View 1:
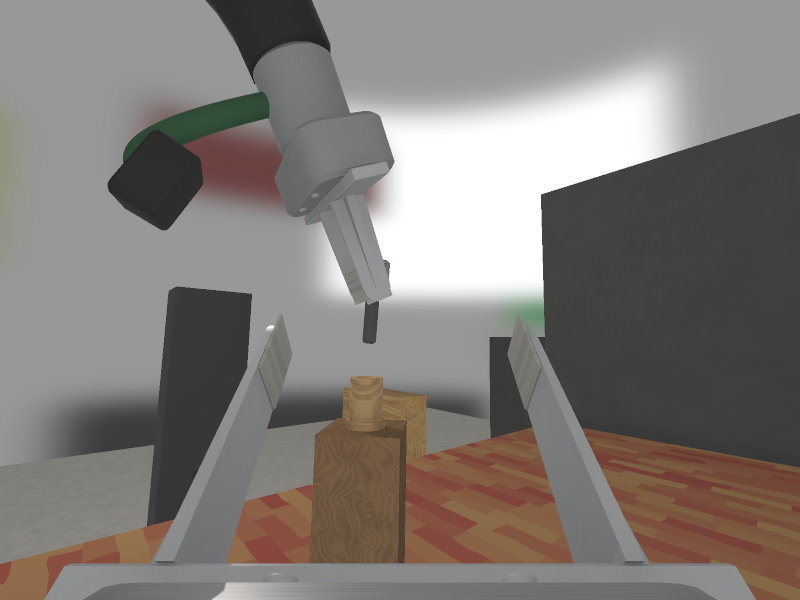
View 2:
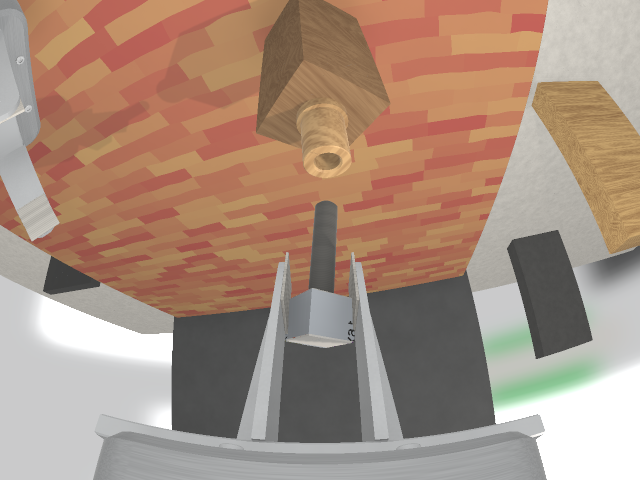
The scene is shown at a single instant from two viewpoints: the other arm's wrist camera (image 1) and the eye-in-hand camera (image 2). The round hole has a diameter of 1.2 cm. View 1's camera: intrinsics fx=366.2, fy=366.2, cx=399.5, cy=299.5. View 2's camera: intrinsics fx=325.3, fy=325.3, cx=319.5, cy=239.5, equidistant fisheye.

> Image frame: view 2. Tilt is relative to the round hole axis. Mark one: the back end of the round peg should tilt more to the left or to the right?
right
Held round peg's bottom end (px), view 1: (369, 343)
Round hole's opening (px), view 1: (366, 377)
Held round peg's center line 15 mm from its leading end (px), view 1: (370, 320)
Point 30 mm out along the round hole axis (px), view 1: (367, 332)
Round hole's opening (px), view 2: (327, 163)
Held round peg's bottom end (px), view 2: (326, 205)
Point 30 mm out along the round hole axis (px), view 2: (334, 219)
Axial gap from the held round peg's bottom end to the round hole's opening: 0.0230 m
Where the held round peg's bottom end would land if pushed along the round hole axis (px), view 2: (322, 163)
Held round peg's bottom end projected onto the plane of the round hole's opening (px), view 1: (368, 377)
